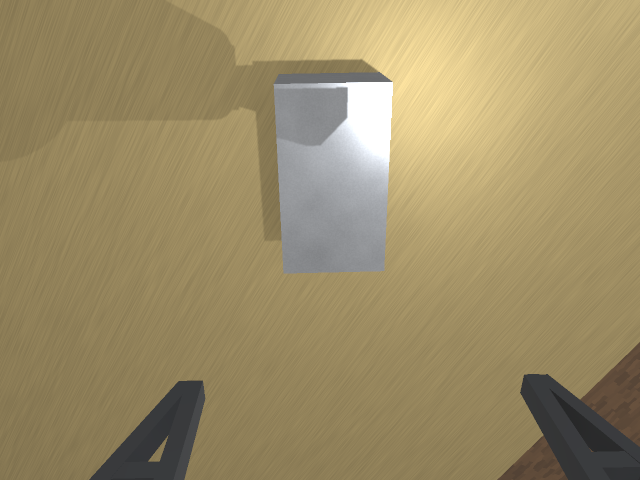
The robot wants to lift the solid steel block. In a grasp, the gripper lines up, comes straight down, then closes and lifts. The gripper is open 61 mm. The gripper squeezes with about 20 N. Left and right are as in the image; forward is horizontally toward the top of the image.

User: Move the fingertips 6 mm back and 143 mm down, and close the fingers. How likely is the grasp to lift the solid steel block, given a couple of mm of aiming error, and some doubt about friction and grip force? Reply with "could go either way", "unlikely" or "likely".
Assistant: could go either way

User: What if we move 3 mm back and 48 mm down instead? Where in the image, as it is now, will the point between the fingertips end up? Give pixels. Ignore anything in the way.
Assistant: (345, 277)

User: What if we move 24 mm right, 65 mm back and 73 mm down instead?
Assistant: (400, 387)

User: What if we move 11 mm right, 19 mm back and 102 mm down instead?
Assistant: (361, 248)

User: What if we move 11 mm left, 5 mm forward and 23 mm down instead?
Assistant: (306, 300)
